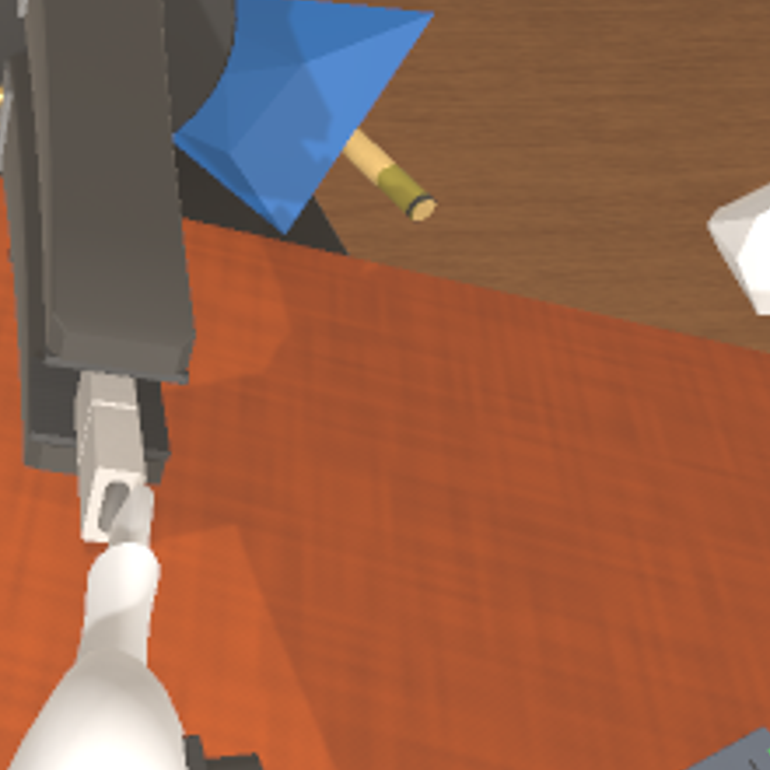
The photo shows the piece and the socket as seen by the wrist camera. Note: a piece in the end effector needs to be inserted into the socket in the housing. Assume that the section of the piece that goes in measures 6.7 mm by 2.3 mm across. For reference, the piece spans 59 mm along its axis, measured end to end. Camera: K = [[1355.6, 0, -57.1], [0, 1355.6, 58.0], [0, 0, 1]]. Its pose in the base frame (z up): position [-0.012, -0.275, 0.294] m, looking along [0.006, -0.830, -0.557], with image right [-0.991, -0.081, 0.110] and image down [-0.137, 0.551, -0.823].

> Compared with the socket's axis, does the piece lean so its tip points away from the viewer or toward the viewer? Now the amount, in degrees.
away, 2 degrees
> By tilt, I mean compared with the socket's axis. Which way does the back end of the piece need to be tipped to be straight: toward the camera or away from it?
The back end needs to be tipped away from the camera.
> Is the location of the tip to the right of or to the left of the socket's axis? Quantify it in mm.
right, 2.0 mm
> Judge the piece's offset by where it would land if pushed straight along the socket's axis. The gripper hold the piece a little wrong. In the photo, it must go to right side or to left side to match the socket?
Left side
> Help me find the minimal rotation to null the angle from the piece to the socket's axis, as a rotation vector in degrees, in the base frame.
[0, -2, 9]
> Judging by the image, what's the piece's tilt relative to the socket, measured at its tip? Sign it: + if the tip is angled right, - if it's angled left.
9°
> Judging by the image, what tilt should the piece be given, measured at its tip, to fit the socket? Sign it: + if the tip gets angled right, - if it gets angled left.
-9°
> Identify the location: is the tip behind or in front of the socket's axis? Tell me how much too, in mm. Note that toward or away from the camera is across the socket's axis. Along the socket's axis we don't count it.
in front, 6.5 mm
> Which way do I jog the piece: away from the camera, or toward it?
away
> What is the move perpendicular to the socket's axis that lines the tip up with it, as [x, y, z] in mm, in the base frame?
[0.3, 1.3, -6.6]
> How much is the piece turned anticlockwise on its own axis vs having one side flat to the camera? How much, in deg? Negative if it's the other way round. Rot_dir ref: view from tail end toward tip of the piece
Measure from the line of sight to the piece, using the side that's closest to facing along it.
-19
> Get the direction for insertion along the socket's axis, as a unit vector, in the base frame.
[0.00, -0.98, -0.20]
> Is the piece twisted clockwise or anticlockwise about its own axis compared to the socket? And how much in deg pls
clockwise, 15 degrees
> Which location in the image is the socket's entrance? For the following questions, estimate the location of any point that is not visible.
[113, 507]
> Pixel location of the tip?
[132, 509]
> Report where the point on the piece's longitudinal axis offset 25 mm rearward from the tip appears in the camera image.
[104, 707]
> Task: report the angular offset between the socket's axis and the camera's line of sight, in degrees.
40 degrees
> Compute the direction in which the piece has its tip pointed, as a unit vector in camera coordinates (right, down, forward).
[0.22, -0.35, 0.91]
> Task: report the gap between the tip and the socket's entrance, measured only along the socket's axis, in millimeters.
8.0 mm
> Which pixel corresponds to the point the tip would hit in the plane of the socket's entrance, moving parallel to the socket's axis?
[127, 456]
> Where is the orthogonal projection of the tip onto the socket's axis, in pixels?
[118, 561]
